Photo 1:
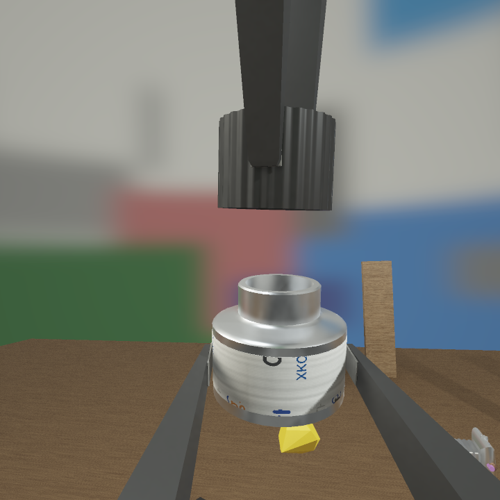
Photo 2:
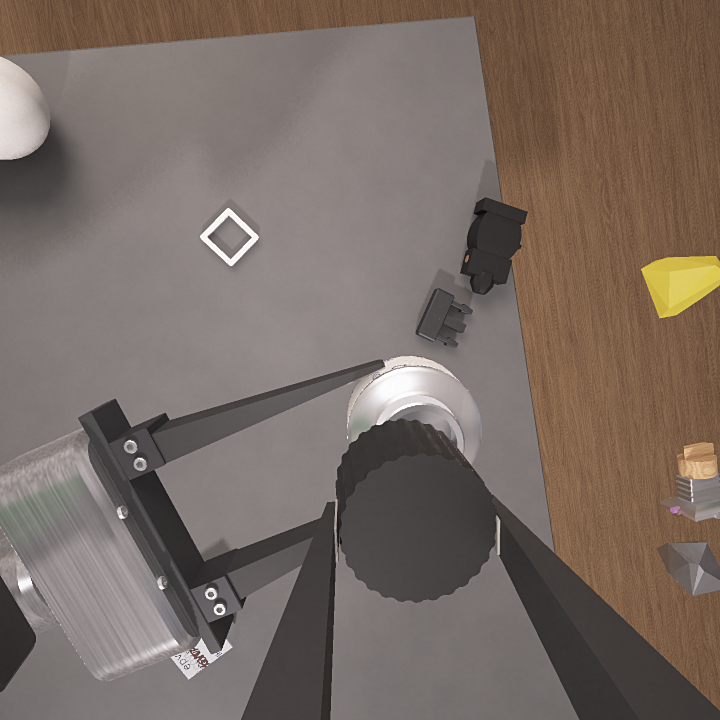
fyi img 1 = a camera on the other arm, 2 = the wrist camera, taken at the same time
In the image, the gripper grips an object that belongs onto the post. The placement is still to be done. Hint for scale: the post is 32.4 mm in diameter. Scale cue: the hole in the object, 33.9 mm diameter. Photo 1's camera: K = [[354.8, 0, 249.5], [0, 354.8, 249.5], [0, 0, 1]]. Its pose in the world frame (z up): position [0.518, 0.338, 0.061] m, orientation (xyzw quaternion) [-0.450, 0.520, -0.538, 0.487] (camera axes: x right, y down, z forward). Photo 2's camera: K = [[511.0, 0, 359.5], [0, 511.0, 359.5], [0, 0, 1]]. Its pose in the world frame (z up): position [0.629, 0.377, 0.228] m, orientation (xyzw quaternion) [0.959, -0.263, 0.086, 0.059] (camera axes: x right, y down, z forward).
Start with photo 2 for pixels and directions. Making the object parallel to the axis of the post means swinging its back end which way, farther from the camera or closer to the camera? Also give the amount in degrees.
Closer, 1°
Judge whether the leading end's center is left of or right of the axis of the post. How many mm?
Left, 9.8 mm
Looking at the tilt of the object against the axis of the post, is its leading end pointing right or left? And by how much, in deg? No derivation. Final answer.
Left, 3°
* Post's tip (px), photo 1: [279, 282]
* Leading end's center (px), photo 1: [274, 209]
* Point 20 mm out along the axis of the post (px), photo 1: [280, 231]
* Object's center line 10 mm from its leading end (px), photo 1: [275, 180]
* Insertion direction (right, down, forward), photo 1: [0.00, 0.99, 0.15]
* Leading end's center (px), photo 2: [401, 481]
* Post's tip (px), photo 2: [420, 446]
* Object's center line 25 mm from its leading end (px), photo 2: [416, 521]
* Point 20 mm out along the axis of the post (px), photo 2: [429, 467]
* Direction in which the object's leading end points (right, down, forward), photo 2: [-0.07, -0.17, 0.98]
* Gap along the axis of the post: 28.8 mm
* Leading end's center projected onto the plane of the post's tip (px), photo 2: [392, 449]
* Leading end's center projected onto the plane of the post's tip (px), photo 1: [273, 288]
